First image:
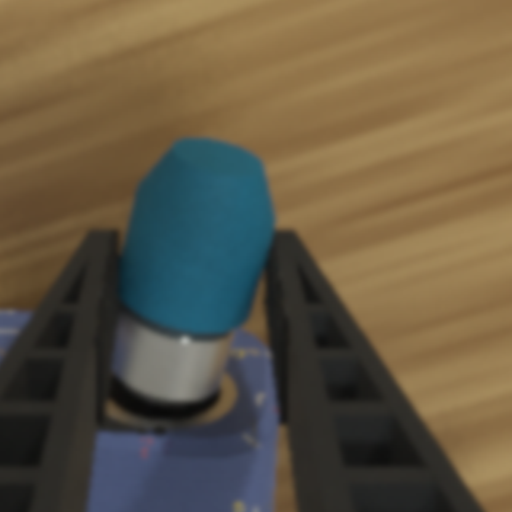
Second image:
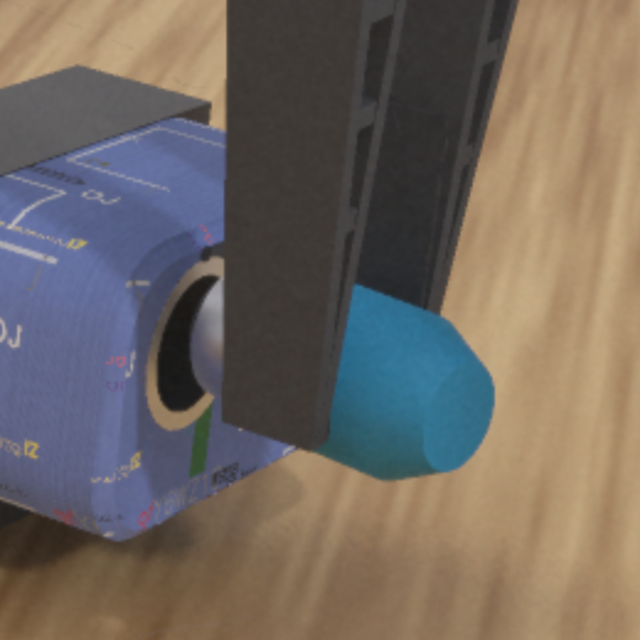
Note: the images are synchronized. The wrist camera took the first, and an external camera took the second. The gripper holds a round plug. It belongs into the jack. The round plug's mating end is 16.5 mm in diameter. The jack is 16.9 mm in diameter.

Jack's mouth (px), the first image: (164, 389)
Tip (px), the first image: (161, 381)
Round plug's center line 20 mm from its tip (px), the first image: (192, 257)
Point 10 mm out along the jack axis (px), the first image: (166, 327)
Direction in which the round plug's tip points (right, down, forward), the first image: [-0.23, 0.93, 0.29]
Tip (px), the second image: (223, 323)
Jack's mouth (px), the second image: (194, 343)
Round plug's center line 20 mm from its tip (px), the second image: (353, 375)
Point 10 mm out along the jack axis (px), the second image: (266, 366)
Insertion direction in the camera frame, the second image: [-0.84, -0.22, 0.50]
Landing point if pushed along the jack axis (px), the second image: (198, 315)
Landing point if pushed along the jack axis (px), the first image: (160, 402)
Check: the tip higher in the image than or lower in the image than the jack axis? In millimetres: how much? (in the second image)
3.3 mm higher
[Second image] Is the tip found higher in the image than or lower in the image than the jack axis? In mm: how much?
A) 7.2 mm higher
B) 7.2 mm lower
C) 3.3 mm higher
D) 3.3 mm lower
C
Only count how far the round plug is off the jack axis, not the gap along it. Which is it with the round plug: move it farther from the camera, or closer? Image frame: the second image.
Move it farther from the camera, 1.0 mm.
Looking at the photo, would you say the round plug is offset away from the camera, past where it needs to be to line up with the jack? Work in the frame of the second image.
No
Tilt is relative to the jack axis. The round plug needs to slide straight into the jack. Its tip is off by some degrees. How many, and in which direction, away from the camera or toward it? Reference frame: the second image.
10 degrees, away from the camera.
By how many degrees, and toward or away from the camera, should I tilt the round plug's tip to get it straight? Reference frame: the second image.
10 degrees, toward the camera.
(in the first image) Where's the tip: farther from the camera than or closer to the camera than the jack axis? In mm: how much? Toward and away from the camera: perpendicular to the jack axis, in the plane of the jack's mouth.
3.4 mm closer
